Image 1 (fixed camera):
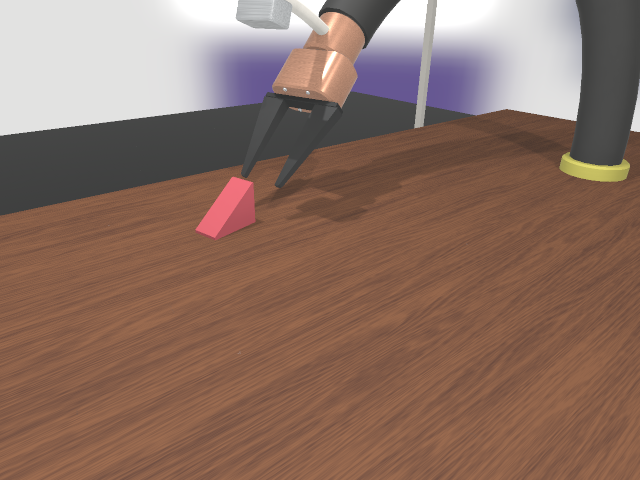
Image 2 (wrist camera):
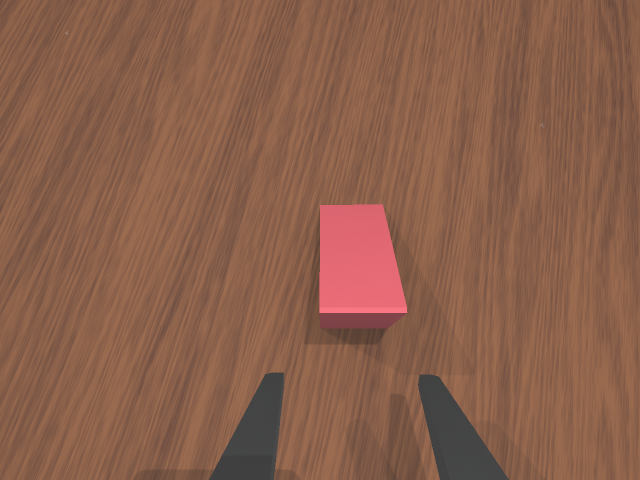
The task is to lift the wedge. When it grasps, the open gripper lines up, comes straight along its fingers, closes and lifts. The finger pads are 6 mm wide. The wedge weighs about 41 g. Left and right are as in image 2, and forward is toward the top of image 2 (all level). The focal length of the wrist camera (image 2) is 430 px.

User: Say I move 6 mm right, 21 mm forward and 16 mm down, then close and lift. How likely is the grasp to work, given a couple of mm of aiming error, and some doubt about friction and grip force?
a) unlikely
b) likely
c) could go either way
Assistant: c

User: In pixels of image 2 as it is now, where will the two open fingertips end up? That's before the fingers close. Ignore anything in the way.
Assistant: (302, 323) and (420, 325)

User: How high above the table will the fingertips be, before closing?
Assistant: 23 mm

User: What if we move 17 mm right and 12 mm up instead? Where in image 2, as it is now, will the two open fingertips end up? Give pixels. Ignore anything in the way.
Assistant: (332, 377) and (478, 379)

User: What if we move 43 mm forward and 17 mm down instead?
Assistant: (290, 269) and (403, 270)

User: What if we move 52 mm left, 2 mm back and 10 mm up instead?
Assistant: (124, 382) and (267, 384)

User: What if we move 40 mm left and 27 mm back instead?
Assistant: (160, 465) and (302, 467)
